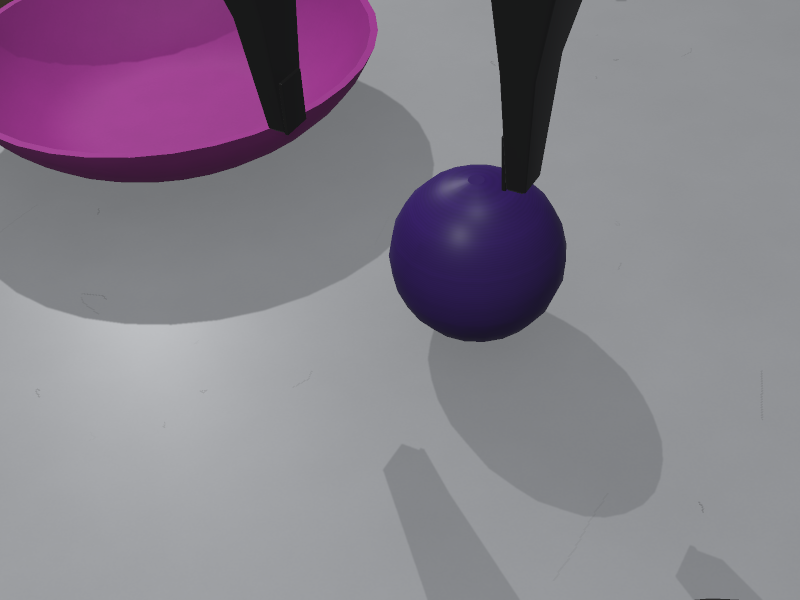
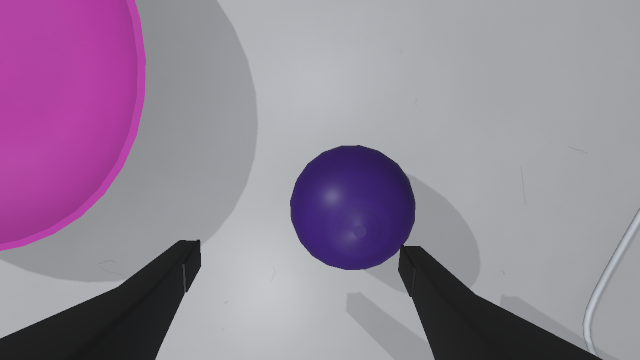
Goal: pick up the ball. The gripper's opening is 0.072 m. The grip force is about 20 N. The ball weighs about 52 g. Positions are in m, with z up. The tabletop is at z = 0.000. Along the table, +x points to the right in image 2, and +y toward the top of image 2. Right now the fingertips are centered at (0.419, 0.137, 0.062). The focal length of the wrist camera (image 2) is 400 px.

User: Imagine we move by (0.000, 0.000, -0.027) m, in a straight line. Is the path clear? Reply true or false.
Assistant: false

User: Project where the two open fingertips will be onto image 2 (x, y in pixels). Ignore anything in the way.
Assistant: (217, 224) and (385, 228)

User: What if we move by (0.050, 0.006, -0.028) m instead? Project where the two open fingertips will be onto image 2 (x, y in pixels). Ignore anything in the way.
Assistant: (334, 209) and (499, 214)

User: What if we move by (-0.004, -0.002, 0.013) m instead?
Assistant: (178, 275) and (394, 280)

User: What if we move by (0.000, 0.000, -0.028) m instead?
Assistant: (217, 223) and (384, 228)
